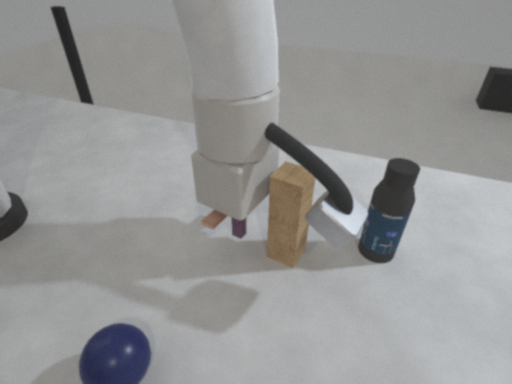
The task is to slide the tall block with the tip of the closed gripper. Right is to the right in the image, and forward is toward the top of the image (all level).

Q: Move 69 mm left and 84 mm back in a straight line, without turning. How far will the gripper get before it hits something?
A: All the way
